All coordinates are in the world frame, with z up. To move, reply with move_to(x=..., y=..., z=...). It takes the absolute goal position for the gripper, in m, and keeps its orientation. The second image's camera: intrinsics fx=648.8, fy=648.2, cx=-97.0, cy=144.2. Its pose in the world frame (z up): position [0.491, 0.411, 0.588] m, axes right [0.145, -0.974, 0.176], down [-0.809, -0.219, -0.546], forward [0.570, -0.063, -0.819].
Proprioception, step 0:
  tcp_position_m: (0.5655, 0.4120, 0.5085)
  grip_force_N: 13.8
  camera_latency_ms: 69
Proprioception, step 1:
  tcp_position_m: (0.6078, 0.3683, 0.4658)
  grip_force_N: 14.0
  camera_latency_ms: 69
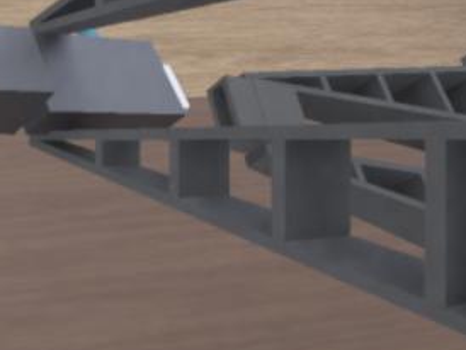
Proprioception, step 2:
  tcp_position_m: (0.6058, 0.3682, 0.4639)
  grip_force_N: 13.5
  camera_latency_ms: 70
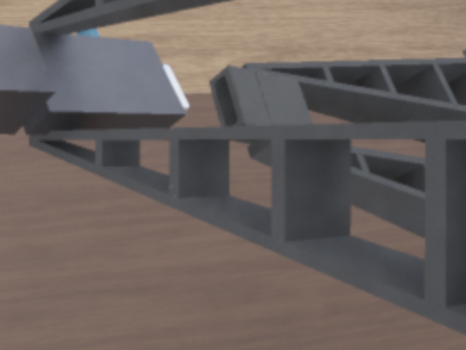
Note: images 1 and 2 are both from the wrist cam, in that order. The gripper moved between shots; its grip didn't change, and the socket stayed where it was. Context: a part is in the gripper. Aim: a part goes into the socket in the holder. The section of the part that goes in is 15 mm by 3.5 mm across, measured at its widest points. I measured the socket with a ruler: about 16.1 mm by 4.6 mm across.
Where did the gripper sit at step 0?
(0.5655, 0.4120, 0.5085)
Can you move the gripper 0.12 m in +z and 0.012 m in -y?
move_to(x=0.6058, y=0.3562, z=0.5839)
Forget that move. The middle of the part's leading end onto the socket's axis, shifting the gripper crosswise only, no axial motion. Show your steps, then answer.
Now at (0.6058, 0.3682, 0.4639)
Move by (-0.0031, -0.0007, 0.0027)
x: 0.6058 - 0.0031 = 0.6027
y: 0.3682 - 0.0007 = 0.3675
z: 0.4639 + 0.0027 = 0.4666
So: move_to(x=0.6027, y=0.3675, z=0.4666)
